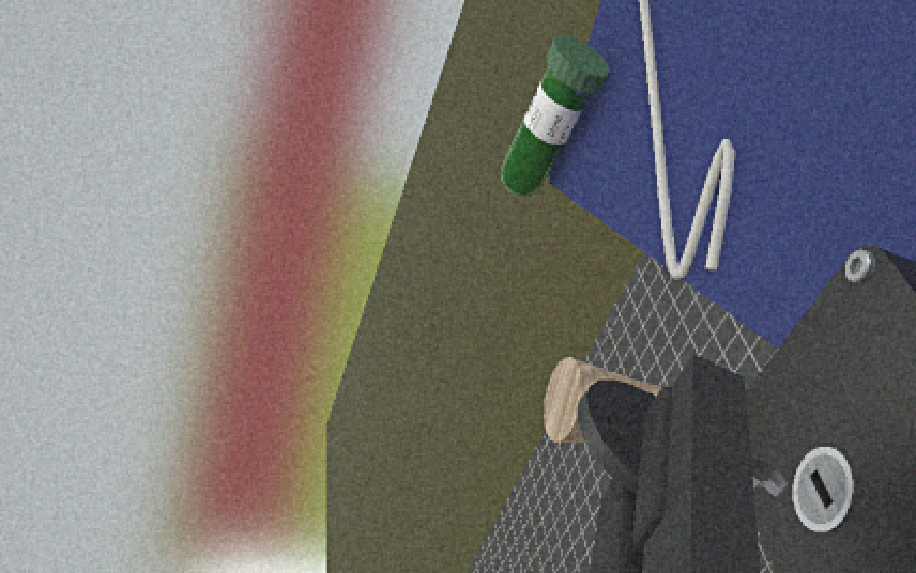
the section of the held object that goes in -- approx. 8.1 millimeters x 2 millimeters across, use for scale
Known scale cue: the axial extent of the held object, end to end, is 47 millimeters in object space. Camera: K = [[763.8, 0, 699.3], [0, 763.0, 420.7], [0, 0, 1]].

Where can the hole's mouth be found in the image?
(821, 488)
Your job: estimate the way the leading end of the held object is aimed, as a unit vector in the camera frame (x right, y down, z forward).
[0.72, 0.25, 0.65]
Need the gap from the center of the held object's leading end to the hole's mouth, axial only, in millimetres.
11
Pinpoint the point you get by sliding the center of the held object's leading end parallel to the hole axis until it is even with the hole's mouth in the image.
(821, 488)
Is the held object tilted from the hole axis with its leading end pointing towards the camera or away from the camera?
away
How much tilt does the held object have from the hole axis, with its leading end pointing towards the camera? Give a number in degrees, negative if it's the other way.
-8
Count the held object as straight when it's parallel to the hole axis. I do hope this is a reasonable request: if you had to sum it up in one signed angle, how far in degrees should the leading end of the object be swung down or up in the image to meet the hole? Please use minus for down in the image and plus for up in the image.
+7°
